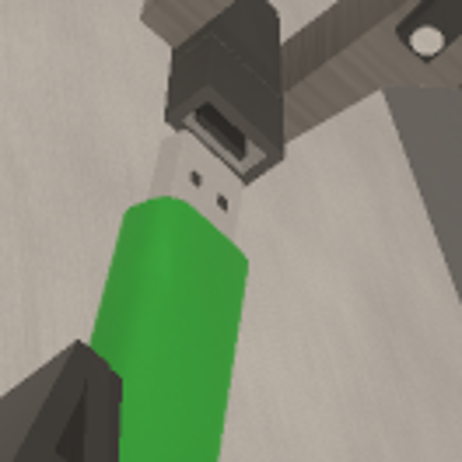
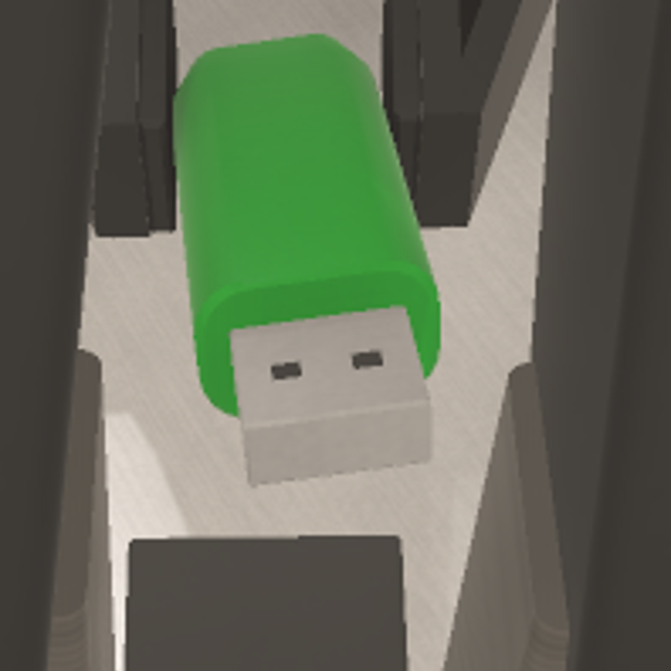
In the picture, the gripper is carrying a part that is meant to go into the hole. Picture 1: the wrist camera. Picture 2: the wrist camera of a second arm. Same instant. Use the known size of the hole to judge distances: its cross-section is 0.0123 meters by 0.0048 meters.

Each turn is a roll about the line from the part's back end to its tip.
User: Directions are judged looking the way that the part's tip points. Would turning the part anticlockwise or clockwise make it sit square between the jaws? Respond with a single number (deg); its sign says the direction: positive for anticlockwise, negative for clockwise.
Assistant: 4.0
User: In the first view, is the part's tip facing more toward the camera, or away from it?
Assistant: Away
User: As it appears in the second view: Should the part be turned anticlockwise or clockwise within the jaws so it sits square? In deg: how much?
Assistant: 4.0° clockwise
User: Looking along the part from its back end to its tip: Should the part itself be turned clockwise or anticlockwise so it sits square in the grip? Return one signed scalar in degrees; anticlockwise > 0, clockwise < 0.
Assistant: 4.0
